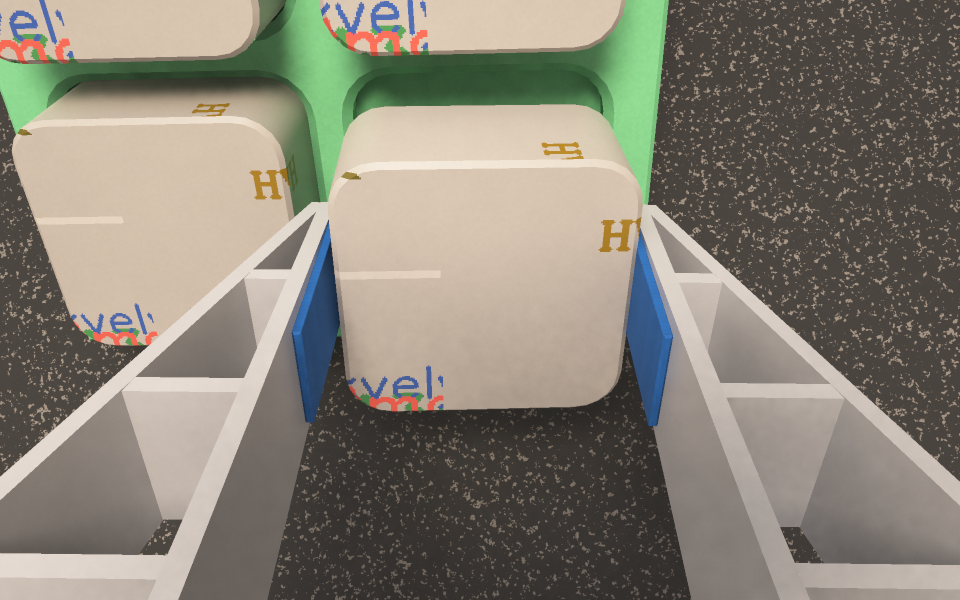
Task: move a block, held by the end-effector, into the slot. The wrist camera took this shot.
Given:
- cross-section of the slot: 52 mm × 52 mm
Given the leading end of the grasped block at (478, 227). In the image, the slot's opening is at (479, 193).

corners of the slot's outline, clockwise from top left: (346, 77), (607, 71), (593, 292), (371, 295)
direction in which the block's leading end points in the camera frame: [-0.04, -0.55, 0.83]
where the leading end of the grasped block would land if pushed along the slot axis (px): (479, 193)
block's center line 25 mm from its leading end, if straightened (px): (477, 294)
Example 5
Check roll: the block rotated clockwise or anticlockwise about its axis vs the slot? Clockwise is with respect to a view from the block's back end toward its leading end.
clockwise
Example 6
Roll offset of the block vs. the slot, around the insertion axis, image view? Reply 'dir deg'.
cw 2
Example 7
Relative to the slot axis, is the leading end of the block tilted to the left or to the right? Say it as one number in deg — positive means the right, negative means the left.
-3
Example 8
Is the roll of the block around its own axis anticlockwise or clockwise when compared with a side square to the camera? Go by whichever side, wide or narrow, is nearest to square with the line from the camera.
clockwise
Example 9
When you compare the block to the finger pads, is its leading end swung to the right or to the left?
left
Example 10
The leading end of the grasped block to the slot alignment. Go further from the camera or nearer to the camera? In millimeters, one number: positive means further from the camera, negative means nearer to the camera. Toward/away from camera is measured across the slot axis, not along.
0.0
